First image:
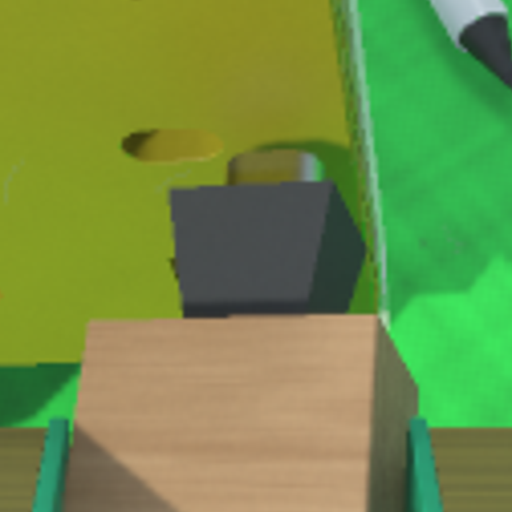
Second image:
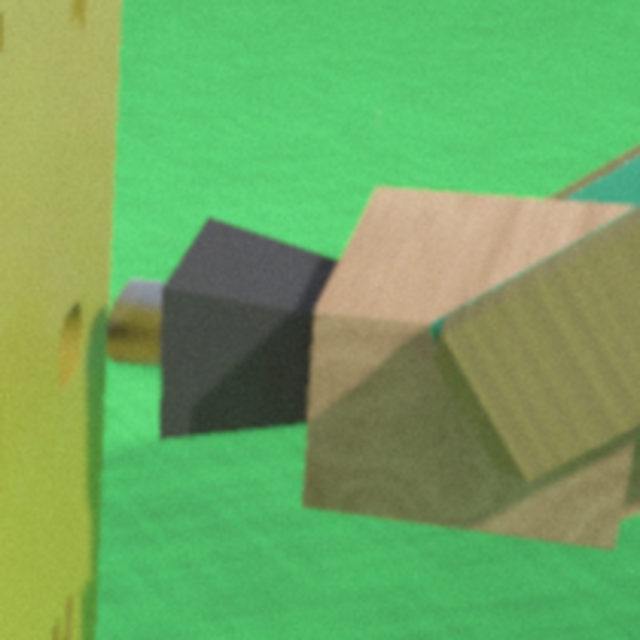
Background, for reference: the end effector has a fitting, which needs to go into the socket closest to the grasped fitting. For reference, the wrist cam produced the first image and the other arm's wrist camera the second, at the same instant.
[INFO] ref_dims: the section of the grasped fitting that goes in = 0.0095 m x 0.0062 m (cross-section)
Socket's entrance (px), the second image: (70, 346)
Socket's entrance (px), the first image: (171, 146)
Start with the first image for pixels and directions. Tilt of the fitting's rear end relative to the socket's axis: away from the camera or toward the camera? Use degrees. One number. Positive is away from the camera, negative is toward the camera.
1
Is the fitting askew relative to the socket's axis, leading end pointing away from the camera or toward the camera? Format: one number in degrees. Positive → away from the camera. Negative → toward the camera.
-1
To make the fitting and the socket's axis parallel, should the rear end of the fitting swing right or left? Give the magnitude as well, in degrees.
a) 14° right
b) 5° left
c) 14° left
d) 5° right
d
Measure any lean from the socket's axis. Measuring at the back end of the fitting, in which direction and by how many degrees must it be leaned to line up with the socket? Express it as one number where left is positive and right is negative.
-5°
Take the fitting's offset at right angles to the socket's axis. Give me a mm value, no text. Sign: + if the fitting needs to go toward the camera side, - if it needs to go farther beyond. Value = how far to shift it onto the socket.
-1
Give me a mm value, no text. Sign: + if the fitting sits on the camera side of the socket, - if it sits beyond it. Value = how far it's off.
1
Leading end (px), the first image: (275, 164)
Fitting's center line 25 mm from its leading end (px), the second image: (404, 350)
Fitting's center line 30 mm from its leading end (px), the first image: (247, 468)
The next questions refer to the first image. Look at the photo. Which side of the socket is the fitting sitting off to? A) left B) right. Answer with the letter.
B
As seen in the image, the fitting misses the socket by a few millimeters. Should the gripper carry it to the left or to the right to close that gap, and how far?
To the left, 10 mm
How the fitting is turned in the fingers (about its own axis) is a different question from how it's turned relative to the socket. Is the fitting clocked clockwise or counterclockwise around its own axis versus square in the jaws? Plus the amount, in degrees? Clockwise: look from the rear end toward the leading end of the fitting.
Counterclockwise, 16°
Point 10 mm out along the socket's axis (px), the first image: (169, 238)
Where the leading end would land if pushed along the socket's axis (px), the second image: (94, 318)
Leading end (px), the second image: (120, 320)
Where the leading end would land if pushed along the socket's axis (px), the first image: (275, 142)
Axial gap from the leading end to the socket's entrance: 2 mm
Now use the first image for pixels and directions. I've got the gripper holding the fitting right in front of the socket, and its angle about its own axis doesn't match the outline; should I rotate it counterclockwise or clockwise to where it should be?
Rotate it 9° clockwise.
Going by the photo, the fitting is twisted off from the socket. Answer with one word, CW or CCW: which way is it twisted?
CCW
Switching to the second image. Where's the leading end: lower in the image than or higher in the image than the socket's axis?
Higher
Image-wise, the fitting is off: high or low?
High
